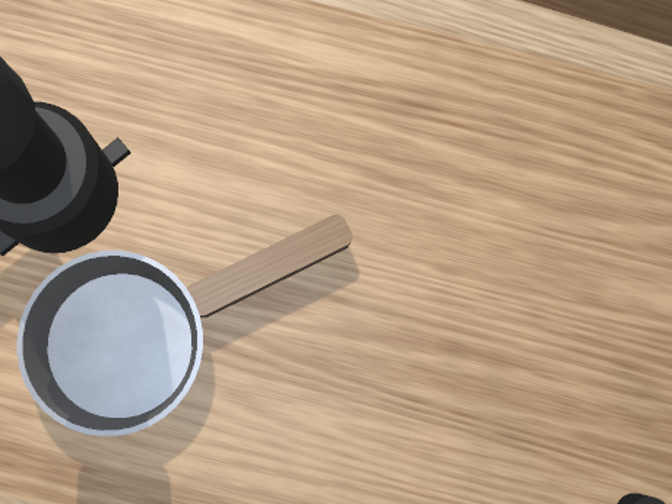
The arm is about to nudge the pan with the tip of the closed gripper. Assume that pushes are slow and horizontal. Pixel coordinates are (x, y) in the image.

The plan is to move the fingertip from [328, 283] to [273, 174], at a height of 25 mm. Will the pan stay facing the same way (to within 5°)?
No.
